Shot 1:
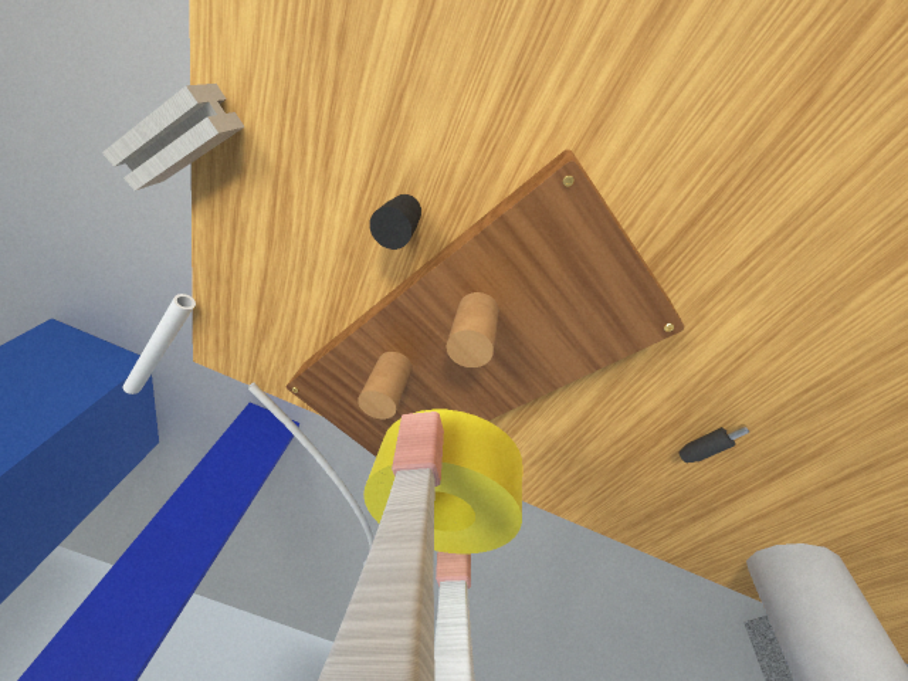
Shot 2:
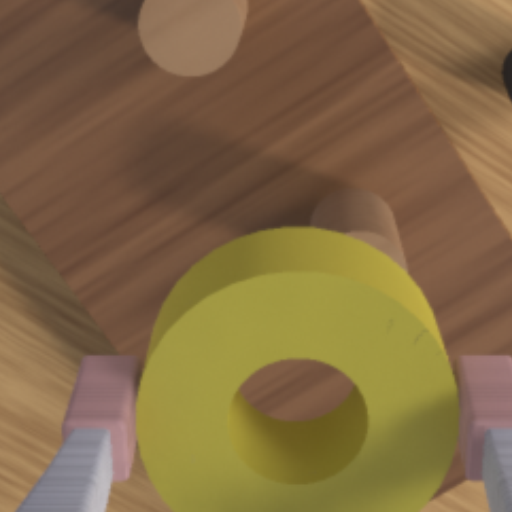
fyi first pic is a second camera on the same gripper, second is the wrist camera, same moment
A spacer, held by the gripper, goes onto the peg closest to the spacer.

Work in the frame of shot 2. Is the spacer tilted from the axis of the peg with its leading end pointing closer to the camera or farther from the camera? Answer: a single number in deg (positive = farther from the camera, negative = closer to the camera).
-1
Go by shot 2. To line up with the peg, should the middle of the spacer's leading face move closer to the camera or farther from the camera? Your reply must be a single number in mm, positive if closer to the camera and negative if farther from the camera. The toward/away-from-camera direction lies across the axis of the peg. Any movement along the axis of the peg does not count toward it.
-3
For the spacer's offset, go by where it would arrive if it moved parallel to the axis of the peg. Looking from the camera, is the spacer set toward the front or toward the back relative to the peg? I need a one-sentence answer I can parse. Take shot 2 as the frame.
It is set toward the front.
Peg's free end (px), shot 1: [469, 349]
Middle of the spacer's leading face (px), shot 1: [451, 459]
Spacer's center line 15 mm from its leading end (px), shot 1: [443, 499]
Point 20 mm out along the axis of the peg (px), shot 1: [462, 382]
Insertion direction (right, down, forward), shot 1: [0.17, -0.59, 0.79]
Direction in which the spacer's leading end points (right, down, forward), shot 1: [0.15, -0.57, 0.81]
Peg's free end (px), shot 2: [359, 277]
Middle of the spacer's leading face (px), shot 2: [295, 364]
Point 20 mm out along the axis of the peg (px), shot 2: [365, 315]
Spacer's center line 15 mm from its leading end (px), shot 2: [297, 408]
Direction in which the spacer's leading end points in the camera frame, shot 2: [-0.02, -0.26, 0.96]
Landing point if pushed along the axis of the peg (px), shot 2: [296, 268]
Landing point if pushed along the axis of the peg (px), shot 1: [469, 373]
